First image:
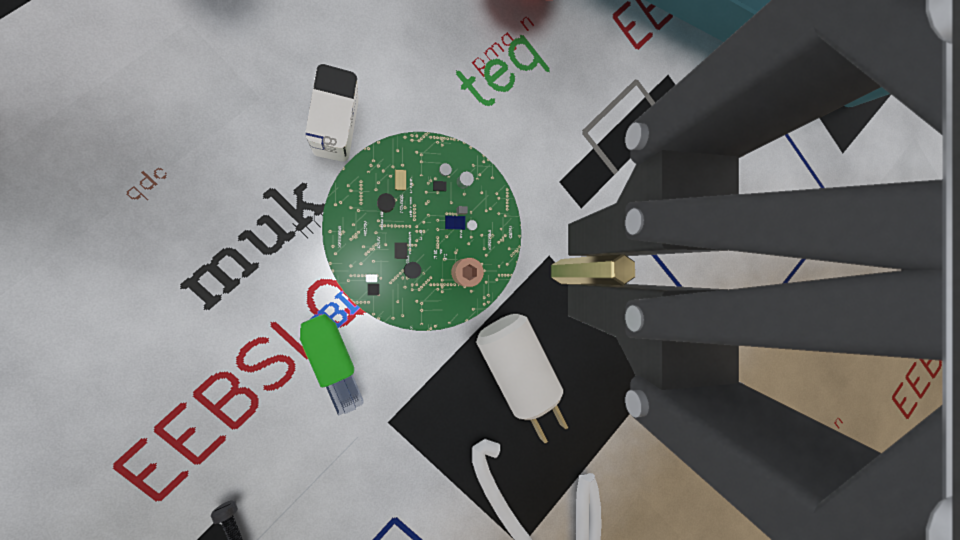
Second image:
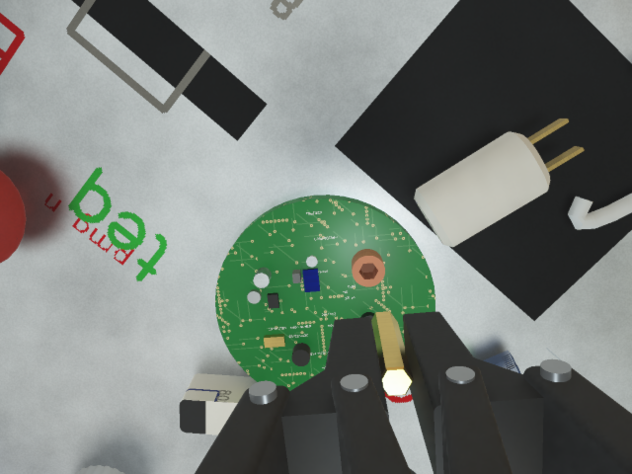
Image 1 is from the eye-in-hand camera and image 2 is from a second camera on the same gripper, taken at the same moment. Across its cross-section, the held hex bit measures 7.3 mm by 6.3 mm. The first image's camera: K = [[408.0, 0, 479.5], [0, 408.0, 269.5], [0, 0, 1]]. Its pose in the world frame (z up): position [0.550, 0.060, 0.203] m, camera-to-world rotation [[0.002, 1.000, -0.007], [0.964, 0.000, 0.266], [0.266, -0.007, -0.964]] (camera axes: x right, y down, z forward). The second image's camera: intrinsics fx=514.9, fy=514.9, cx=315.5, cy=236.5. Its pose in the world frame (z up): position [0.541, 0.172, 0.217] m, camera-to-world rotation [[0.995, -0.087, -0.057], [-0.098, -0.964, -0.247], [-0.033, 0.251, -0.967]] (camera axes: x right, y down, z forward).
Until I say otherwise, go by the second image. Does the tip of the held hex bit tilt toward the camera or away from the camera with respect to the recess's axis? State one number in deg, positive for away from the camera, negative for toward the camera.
1.2
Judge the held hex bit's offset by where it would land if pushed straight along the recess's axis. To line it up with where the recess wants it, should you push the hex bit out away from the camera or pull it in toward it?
Push out
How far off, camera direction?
9.9 mm too close to the camera.
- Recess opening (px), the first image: [469, 272]
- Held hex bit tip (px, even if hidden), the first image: [560, 271]
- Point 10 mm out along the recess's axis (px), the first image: [475, 272]
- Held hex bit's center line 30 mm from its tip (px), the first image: [622, 269]
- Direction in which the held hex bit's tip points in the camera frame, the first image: [-0.28, 0.02, 0.96]
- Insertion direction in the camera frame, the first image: [-0.27, 0.01, 0.96]
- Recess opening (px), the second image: [368, 271]
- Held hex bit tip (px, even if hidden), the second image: [383, 322]
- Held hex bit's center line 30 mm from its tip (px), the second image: [395, 380]
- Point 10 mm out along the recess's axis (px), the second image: [370, 279]
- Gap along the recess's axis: 72.3 mm
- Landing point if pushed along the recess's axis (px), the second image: [366, 247]
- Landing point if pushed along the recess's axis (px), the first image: [490, 271]
